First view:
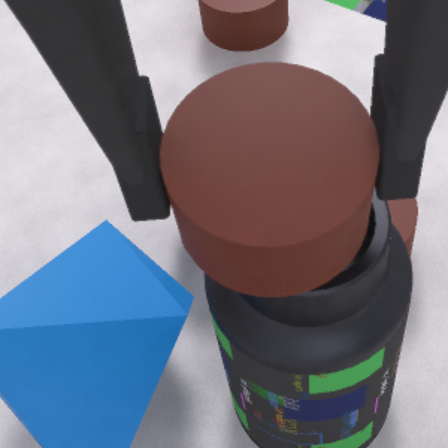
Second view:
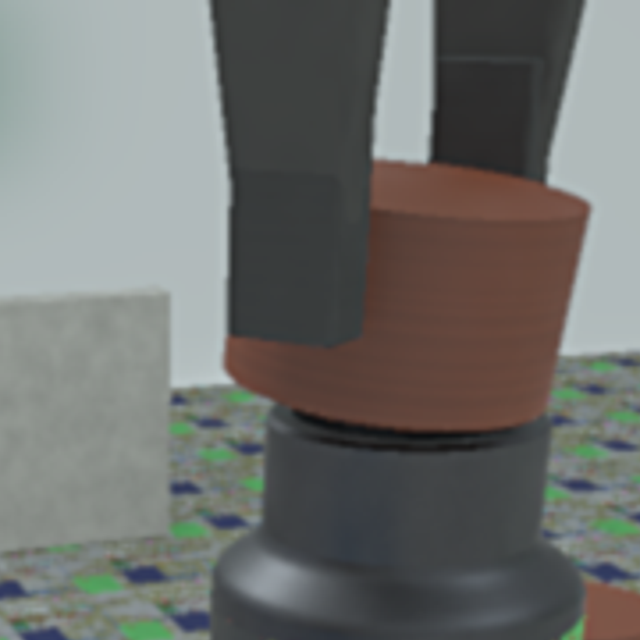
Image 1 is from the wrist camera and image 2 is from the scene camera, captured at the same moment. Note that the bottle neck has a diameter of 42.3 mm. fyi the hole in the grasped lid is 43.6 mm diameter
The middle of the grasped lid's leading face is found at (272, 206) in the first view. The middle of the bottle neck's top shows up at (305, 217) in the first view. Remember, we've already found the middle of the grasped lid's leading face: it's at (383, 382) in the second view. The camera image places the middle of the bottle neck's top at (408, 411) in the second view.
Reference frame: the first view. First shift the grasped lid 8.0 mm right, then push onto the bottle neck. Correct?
No. Tilt the grasped lid's rear end 6° farther from the camera, pivoting on its leading end. Then make that move, and push it straight on.
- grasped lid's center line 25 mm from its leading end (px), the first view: (268, 151)
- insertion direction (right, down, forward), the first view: [0.09, 0.64, 0.76]
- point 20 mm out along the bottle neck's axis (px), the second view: (418, 271)
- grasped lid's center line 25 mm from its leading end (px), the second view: (414, 199)
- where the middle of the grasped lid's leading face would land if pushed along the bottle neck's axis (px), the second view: (380, 422)
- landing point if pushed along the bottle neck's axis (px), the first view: (273, 219)

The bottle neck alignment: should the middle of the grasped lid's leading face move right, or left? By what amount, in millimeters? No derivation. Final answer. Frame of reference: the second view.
right, 3.9 mm

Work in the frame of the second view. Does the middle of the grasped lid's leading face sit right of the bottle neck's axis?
no

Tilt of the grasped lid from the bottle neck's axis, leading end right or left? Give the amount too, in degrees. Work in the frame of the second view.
left, 6°

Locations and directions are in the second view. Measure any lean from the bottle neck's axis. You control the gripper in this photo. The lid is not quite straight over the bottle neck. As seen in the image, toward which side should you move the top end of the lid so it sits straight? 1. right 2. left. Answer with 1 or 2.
2
